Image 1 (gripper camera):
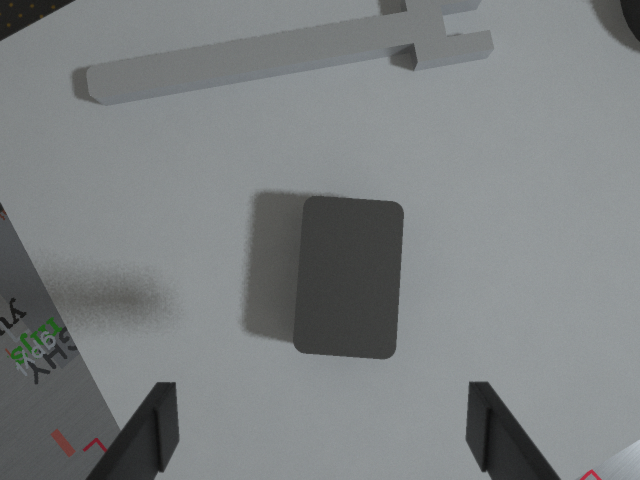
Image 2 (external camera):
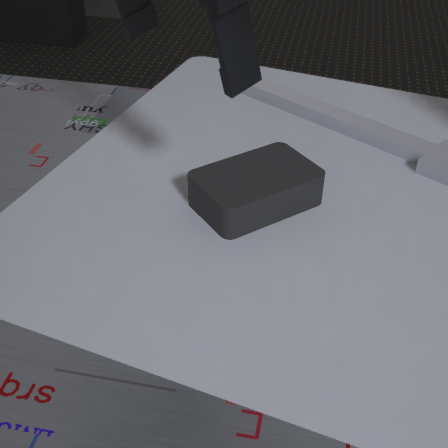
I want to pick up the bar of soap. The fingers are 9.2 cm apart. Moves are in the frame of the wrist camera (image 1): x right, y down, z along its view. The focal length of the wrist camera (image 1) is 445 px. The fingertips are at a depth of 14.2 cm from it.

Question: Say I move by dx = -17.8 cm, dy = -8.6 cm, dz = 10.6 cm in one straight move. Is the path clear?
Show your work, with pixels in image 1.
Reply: Path of the gripper's tip: (322, 411) to (1, 183)
Height above the table: 11.0 cm to 1.3 cm
Nothing is in the way.
Answer: Yes
